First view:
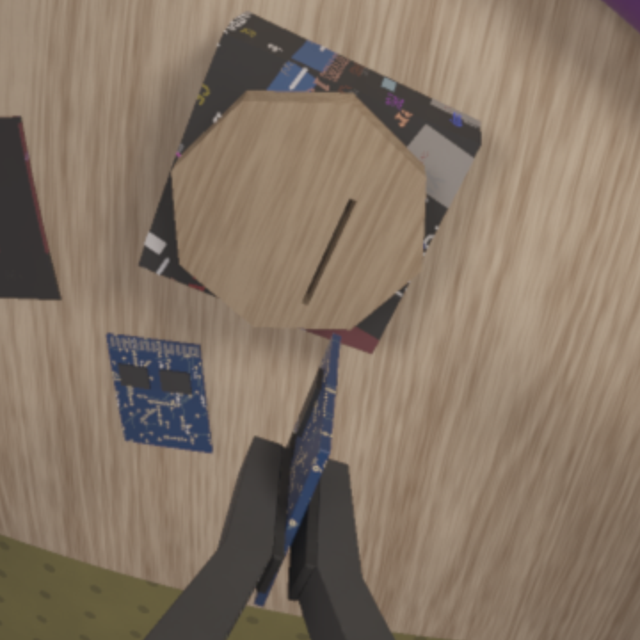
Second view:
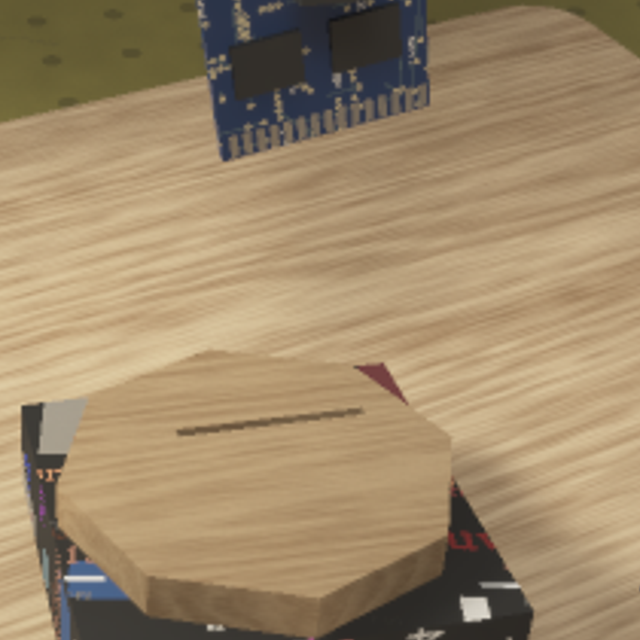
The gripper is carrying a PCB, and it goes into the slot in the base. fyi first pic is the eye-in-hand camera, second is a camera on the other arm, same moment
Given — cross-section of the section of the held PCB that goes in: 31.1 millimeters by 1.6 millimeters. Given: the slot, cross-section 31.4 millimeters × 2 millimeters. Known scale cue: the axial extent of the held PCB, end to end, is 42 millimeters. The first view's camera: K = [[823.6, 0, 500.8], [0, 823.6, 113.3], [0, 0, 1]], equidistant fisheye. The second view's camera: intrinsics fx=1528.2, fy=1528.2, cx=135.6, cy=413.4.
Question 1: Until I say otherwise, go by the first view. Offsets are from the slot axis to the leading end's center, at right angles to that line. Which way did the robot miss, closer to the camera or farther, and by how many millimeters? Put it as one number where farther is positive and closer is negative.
+5 mm
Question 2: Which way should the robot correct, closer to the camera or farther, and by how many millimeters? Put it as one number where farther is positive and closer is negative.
-5 mm
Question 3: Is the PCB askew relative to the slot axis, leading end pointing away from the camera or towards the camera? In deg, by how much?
away, 12°
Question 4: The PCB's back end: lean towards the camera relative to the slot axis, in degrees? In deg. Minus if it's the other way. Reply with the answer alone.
12
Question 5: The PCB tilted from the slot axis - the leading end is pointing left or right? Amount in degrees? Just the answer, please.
right, 2°
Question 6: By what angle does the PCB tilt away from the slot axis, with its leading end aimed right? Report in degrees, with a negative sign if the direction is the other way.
2
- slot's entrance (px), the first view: [327, 253]
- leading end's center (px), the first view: [308, 403]
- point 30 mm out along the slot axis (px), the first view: [321, 323]
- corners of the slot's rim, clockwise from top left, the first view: [349, 198], [357, 201], [308, 305], [300, 303]
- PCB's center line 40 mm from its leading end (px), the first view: [290, 525]
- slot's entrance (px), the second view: [271, 421]
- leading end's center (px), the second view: [324, 131]
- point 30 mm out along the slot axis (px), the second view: [282, 261]
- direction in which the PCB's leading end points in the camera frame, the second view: [0.16, 0.72, 0.68]
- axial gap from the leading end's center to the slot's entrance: 51 mm
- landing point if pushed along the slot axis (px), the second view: [300, 418]
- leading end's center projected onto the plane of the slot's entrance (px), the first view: [320, 270]
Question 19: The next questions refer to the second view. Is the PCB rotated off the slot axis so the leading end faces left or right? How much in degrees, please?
right, 9°
